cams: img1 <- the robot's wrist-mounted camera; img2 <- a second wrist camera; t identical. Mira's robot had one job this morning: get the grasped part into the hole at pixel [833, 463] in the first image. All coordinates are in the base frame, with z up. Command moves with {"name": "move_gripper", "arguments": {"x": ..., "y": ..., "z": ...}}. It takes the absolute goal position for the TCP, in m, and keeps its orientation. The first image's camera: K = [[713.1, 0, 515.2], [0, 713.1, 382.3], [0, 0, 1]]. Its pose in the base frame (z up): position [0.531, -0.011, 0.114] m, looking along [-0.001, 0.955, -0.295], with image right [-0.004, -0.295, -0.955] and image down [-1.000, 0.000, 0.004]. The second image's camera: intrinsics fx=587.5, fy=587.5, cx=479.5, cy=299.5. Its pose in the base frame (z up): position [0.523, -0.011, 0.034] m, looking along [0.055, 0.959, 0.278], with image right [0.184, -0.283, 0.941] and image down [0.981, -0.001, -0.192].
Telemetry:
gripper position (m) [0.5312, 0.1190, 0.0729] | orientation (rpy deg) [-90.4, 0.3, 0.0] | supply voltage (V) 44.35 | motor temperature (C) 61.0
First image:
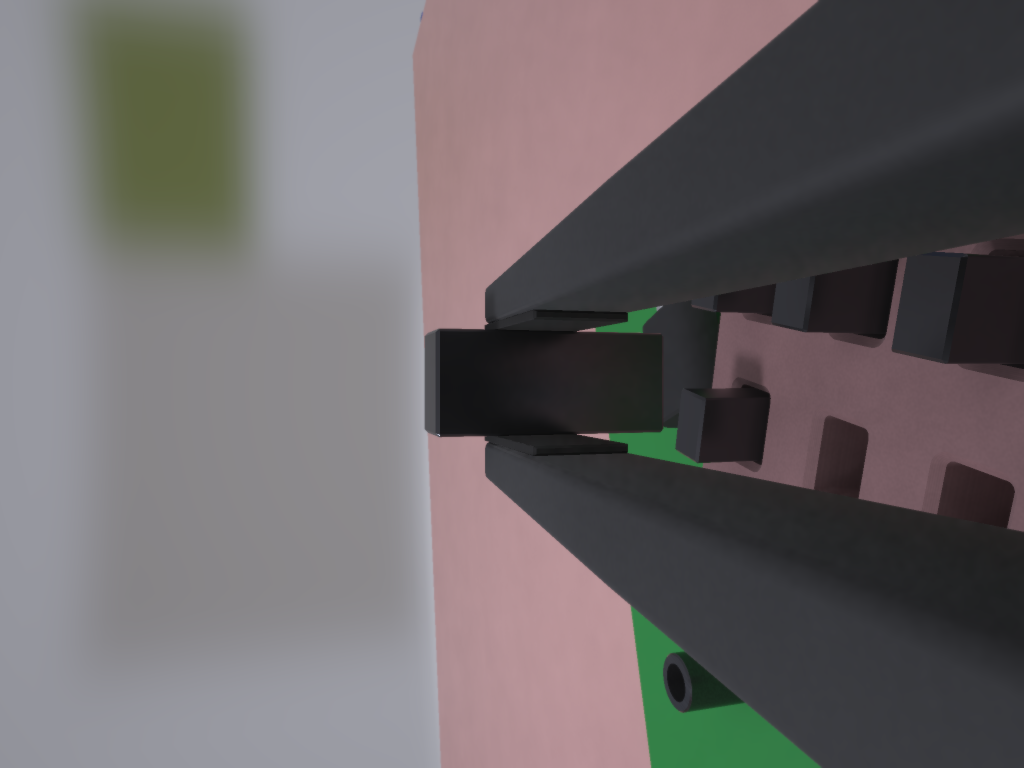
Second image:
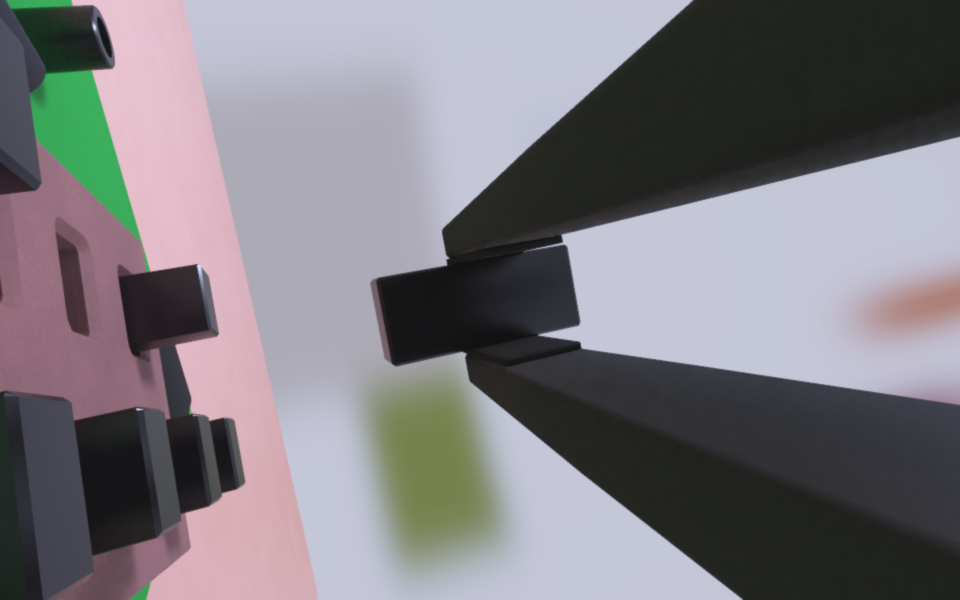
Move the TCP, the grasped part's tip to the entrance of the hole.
{"name": "move_gripper", "arguments": {"x": 0.5112, "y": 0.1358, "z": 0.0144}}
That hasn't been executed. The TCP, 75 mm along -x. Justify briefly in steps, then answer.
Now at [0.5312, 0.1190, 0.0729]
Move by [-0.0750, 0.0000, 0.0000]
x: 0.5312 - 0.0750 = 0.4562
y: 0.1190 + 0.0000 = 0.1190
z: 0.0729 + 0.0000 = 0.0729
Answer: {"name": "move_gripper", "arguments": {"x": 0.4562, "y": 0.1190, "z": 0.0729}}
